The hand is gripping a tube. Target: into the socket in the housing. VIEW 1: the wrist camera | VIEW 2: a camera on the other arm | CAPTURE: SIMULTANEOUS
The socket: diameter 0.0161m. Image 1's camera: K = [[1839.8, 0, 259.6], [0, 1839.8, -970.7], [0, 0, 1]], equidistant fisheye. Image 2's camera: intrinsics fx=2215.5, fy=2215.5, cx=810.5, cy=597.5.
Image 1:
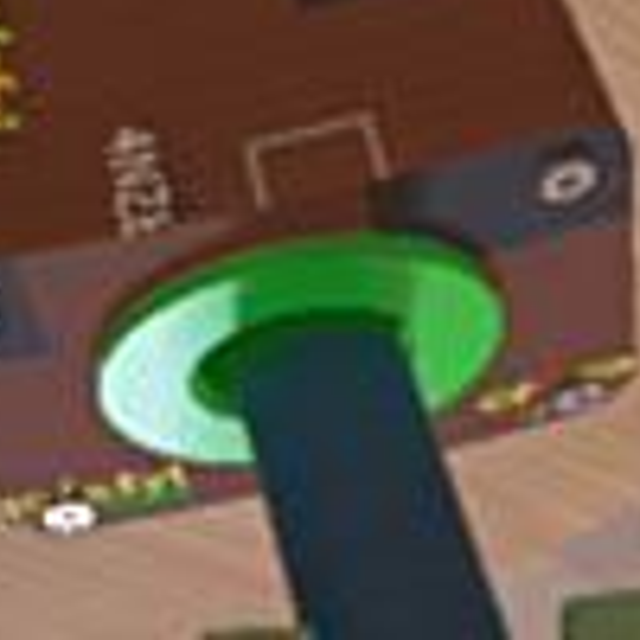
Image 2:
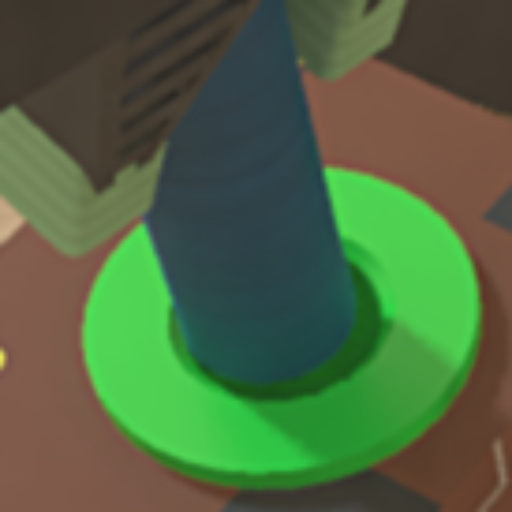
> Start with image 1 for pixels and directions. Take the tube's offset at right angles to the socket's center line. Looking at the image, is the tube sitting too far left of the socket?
No

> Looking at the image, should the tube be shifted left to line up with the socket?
Yes

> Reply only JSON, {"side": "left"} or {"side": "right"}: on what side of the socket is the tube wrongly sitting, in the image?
{"side": "right"}

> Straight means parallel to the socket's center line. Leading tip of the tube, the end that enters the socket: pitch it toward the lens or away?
Toward the lens

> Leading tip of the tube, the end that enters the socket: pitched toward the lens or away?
Away
